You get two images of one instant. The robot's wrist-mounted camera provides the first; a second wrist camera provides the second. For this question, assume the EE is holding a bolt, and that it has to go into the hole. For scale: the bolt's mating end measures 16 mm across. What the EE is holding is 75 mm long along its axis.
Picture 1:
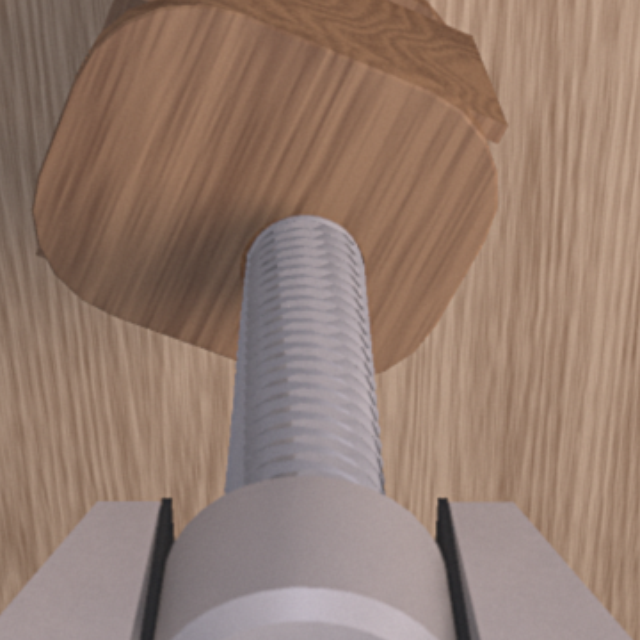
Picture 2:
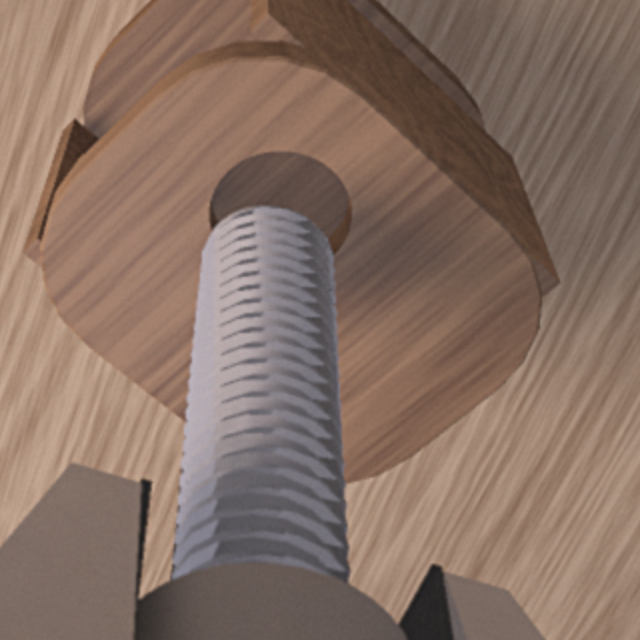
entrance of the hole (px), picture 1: (302, 270)
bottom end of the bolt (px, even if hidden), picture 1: (304, 264)
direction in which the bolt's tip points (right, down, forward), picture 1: [0.02, -0.39, 0.92]
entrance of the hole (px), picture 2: (280, 215)
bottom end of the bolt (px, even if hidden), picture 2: (267, 257)
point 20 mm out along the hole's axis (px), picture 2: (282, 305)
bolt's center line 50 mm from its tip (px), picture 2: (260, 576)
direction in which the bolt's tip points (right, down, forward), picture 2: [0.03, -0.47, 0.88]
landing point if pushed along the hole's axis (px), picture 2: (267, 238)
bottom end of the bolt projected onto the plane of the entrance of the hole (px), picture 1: (304, 247)
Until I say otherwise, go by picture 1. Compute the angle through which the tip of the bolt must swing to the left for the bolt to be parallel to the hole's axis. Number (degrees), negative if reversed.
0
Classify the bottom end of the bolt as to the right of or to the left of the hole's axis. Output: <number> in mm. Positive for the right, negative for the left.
0
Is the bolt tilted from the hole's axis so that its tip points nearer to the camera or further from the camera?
further
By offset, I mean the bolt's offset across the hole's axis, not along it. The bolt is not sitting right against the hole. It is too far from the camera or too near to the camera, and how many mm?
Too near to the camera, by 4 mm.
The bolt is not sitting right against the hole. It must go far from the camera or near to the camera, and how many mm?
Far from the camera, by 4 mm.
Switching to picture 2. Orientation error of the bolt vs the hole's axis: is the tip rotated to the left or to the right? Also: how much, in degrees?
right, 1°
